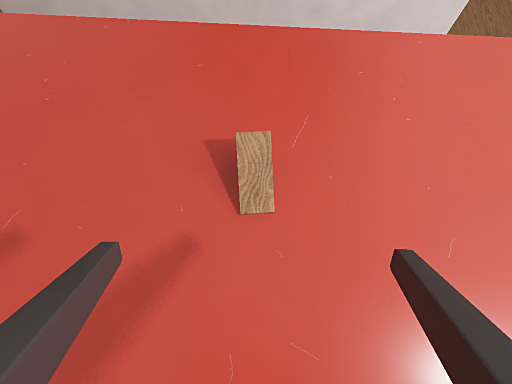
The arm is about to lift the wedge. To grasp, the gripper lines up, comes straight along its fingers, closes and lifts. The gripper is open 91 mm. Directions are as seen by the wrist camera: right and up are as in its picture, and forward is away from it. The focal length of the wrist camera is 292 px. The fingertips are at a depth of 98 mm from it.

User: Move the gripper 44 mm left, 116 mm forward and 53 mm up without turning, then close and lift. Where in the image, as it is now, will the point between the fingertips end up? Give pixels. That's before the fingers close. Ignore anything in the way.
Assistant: [195, 148]

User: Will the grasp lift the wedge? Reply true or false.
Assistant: false

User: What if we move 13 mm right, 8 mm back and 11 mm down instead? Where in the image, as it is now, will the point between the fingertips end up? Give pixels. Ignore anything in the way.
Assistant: [298, 295]

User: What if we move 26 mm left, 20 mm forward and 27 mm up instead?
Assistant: [190, 177]

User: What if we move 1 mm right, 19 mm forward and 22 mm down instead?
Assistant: [259, 298]

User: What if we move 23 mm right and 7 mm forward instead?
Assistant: [320, 251]
